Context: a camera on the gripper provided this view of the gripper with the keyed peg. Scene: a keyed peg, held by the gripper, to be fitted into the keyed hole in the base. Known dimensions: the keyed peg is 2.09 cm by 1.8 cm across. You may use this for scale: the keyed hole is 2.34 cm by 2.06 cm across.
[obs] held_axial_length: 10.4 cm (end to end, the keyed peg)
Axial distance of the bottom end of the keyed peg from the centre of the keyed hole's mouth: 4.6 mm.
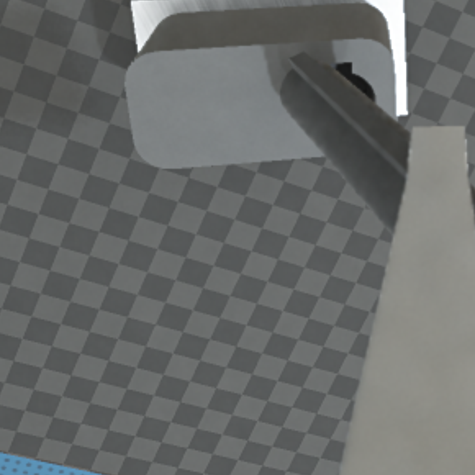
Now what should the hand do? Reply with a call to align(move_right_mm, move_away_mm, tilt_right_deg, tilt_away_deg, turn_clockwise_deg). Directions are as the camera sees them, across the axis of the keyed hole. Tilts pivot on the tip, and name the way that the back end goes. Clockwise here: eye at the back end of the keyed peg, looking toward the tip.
align(9.3, 6.3, -21, 6, 16)
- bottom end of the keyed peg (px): (310, 89)
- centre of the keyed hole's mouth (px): (341, 103)
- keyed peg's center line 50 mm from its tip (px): (380, 158)
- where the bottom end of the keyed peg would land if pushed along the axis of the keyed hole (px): (311, 83)
